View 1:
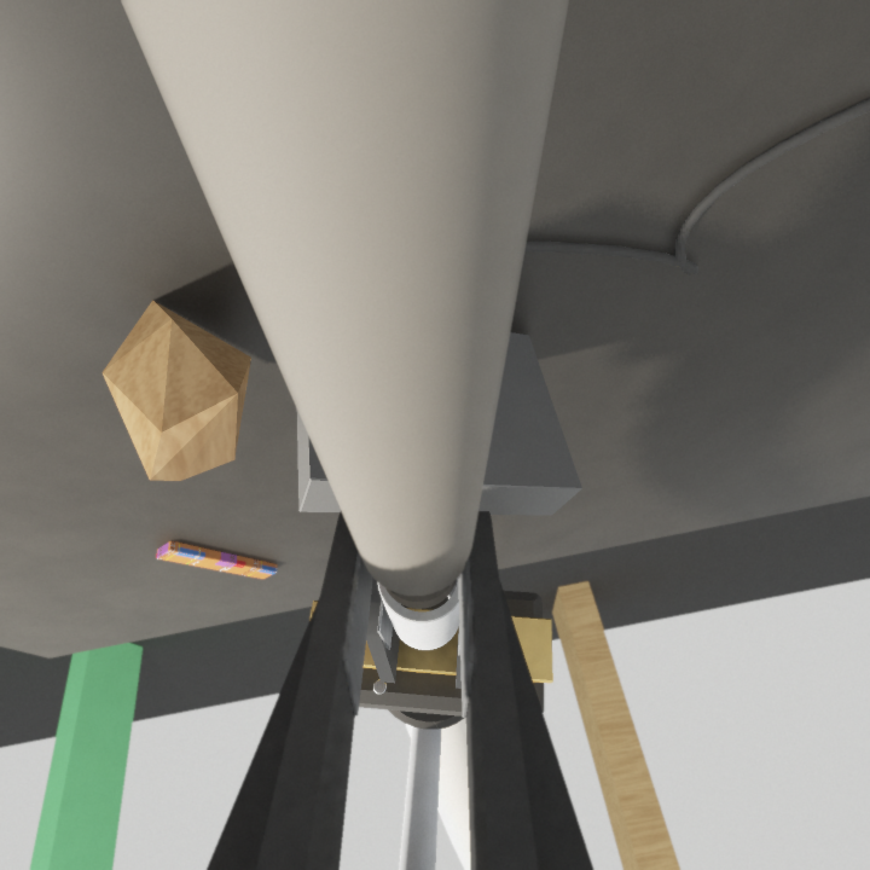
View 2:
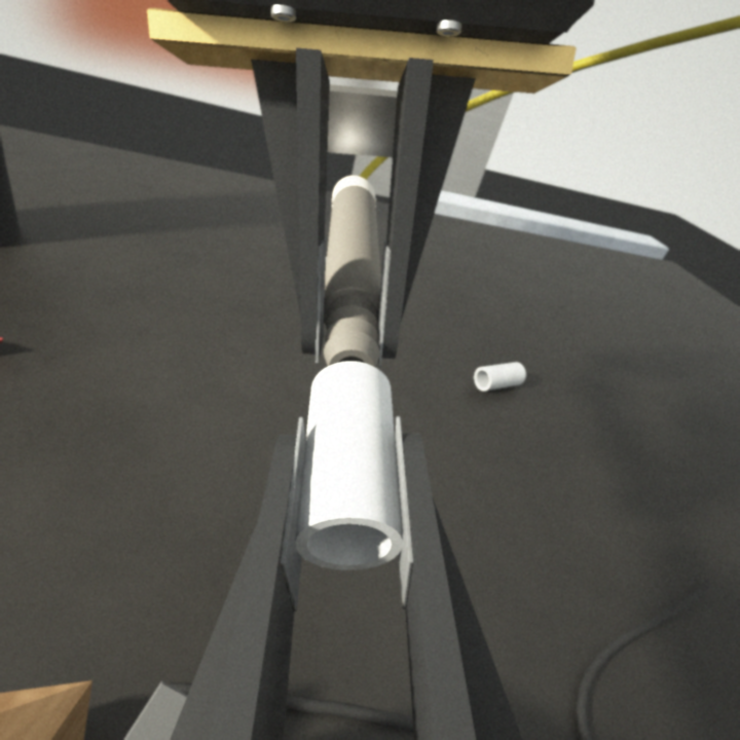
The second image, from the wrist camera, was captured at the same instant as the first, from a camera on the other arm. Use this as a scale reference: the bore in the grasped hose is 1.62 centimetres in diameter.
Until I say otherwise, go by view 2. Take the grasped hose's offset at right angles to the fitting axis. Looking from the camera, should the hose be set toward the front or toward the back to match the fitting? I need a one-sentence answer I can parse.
It should be set toward the front.
